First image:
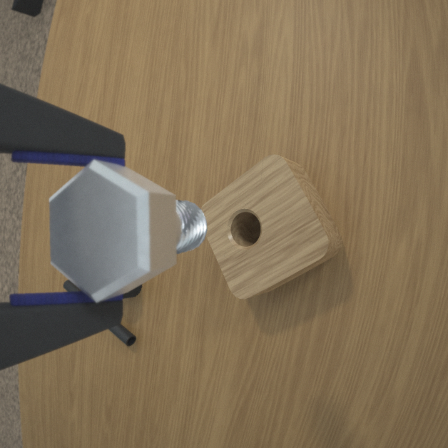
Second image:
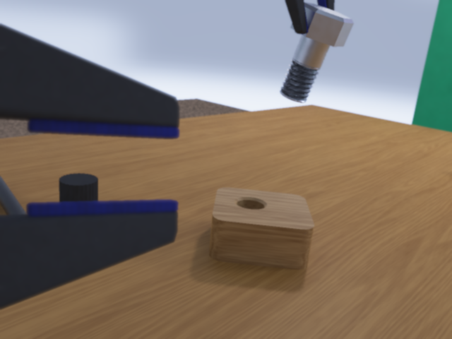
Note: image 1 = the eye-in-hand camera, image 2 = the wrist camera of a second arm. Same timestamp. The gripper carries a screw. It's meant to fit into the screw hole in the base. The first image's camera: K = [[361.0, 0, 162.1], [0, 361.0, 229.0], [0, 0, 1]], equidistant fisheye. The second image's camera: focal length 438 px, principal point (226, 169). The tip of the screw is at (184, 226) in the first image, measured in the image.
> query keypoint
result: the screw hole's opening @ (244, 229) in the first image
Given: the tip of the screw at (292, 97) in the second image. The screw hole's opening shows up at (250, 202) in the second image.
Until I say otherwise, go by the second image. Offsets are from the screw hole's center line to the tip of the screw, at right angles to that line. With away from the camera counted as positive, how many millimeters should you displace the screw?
8.6 mm

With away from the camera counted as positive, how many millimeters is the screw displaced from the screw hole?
-8.6 mm

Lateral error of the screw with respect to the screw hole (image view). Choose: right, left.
Right

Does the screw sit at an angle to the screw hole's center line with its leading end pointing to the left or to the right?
Left

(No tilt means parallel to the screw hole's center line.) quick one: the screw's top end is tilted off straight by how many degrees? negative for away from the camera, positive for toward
+9°

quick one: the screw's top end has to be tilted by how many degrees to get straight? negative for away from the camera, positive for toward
-9°
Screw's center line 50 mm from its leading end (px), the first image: (108, 230)
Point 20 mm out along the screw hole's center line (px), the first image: (226, 229)
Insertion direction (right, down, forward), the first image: [0.68, 0.01, 0.73]
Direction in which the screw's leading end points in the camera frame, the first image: [0.45, -0.03, 0.89]
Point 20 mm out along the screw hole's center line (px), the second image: (253, 177)
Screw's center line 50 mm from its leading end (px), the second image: (322, 23)
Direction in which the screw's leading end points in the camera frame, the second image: [-0.30, 0.84, 0.45]
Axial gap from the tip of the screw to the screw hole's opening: 83.0 mm
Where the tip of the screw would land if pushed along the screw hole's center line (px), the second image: (276, 210)
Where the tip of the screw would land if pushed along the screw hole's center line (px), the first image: (276, 228)
